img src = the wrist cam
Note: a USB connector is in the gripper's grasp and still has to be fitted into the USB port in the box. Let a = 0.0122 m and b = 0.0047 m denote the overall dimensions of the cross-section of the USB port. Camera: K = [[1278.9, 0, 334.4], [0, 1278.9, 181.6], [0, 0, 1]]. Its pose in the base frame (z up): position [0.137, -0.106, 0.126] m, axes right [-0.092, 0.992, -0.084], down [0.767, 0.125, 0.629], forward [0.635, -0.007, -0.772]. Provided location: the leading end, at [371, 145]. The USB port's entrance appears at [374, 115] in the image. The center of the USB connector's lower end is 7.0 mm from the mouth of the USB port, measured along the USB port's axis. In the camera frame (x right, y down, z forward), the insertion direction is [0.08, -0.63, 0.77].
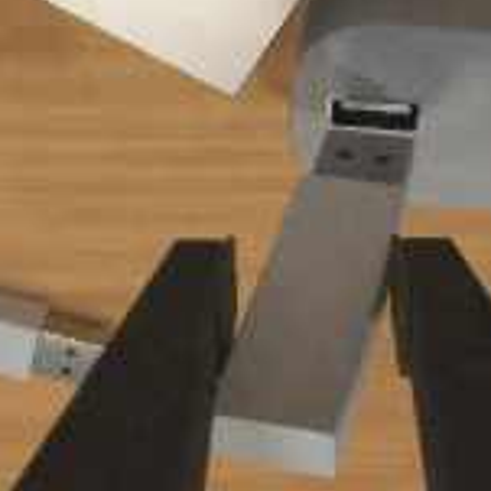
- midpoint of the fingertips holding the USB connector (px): [313, 272]
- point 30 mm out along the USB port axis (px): [359, 260]
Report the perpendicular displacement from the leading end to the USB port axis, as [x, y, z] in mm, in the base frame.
[0.0, 0.0, 0.0]
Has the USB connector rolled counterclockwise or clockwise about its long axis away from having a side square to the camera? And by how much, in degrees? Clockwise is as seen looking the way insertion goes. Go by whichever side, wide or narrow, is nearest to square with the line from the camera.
14° counterclockwise
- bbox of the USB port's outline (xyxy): [330, 97, 419, 132]
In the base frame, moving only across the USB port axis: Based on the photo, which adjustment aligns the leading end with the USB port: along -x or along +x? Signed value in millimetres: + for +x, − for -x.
0.0
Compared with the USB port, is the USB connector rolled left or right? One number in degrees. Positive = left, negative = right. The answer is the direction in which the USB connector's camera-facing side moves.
2
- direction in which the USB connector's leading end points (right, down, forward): [0.22, -0.61, 0.76]
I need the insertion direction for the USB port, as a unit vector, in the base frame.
[0.00, 0.00, -1.00]
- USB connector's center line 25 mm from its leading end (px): [331, 267]
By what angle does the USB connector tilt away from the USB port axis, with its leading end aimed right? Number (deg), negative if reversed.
8
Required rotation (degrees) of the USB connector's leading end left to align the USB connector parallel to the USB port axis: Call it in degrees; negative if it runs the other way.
8
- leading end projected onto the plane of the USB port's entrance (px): [374, 114]
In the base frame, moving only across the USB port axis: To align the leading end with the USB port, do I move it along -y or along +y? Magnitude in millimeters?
0.0 mm
